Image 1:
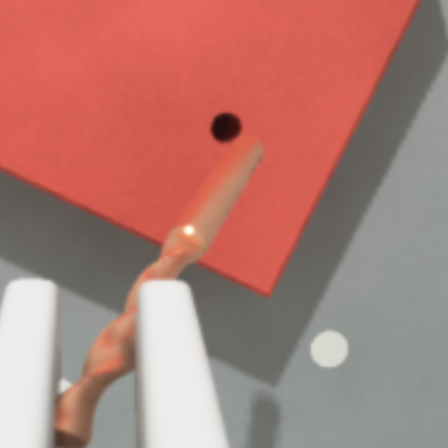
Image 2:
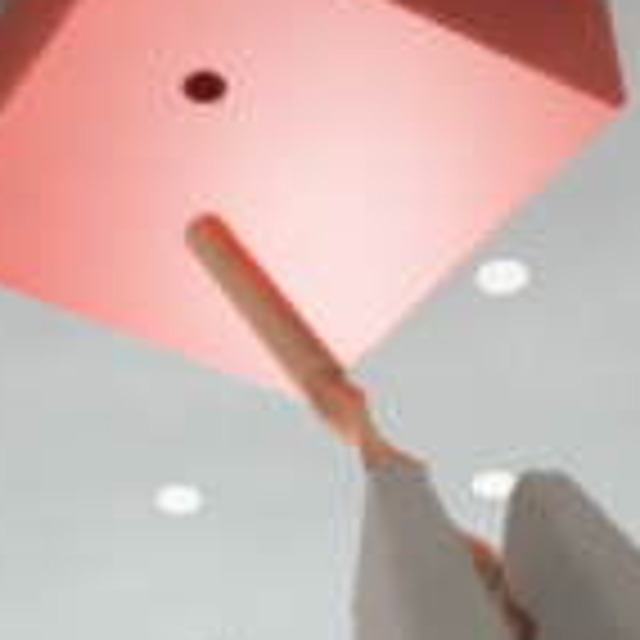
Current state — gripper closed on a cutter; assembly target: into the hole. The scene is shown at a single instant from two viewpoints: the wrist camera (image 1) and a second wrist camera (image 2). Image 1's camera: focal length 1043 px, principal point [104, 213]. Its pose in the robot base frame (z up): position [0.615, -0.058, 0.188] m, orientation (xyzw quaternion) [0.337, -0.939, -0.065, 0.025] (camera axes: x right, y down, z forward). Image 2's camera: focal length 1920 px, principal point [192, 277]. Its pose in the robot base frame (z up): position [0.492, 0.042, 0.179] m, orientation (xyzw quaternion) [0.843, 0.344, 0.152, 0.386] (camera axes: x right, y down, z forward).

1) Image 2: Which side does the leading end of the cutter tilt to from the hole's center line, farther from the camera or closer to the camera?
Farther
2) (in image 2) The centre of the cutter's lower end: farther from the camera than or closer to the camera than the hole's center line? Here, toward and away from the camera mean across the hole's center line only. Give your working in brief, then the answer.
Leading end at [202, 230], hole at [204, 87]
Gap along the axis ≈ 22.8 mm
Pushed straight in, it lands at [204, 77]
Its miss has a component of 10.2 px closer to the camera
Scale that way ≈ 6.66 px/mm
Offset = 10.2 / 6.66 = 1.5 mm
Answer: Closer
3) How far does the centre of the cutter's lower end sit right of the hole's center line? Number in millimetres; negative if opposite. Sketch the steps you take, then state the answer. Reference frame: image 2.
Leading end at [202, 230], hole at [204, 87]
Gap along the axis ≈ 22.8 mm
Pushed straight in, it lands at [204, 77]
Its miss has a component of 0.7 px left
Scale that way ≈ 9.09 px/mm
Offset = 0.7 / 9.09 = 0.1 mm
Answer: -0.1
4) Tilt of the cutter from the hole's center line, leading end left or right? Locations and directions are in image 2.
Left
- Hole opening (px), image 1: [226, 128]
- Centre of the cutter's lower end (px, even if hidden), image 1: [247, 150]
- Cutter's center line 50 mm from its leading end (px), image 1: [121, 344]
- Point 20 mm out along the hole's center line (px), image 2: [203, 220]
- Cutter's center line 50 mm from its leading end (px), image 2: [434, 521]
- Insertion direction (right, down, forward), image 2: [0.01, -0.75, 0.66]
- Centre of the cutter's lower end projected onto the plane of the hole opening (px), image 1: [227, 138]
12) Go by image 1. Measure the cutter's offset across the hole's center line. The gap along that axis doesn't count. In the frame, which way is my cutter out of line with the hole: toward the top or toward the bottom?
bottom
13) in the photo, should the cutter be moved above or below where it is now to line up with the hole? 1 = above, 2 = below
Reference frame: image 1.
1
